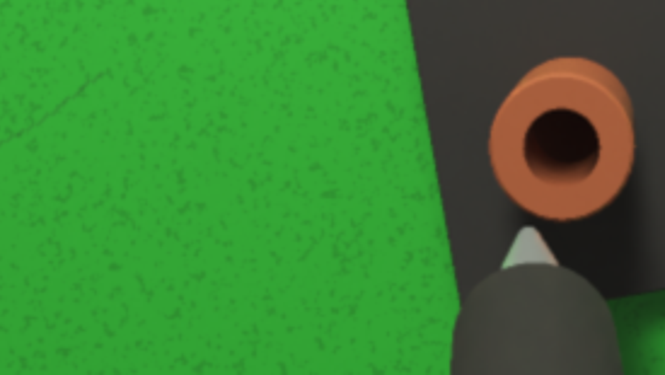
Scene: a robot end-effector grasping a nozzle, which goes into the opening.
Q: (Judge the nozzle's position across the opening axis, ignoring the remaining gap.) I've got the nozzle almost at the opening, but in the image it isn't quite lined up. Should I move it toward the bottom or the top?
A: bottom
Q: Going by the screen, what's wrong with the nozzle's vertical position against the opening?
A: It's high
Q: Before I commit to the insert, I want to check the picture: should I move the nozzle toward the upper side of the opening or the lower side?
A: Move it toward the lower side in the picture.
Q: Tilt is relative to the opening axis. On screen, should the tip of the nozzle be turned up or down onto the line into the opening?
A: down
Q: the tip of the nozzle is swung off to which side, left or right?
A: left
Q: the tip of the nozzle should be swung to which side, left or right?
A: right
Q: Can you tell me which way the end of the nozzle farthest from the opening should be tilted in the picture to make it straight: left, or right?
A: Left
